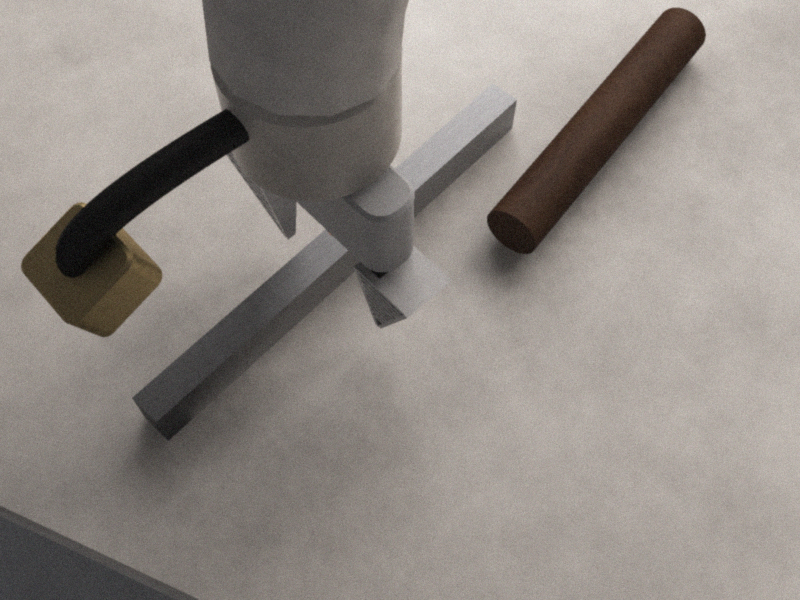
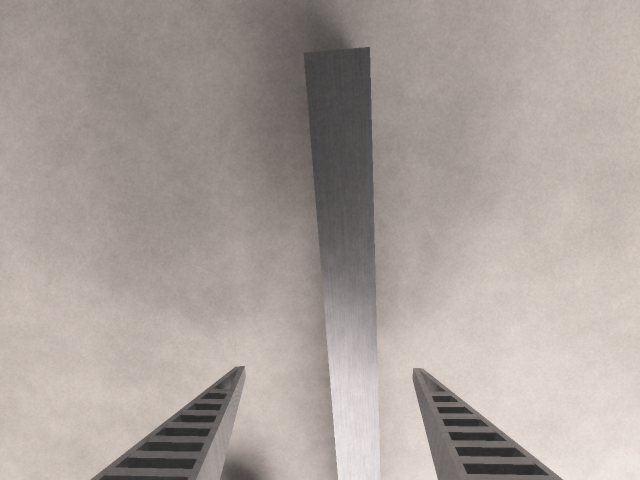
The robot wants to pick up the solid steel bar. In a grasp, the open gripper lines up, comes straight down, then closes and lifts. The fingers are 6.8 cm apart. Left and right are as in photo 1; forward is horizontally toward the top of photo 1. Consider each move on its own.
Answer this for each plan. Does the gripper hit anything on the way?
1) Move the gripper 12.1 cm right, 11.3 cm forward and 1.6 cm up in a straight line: Yes.
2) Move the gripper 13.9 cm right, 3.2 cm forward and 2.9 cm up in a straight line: Yes.
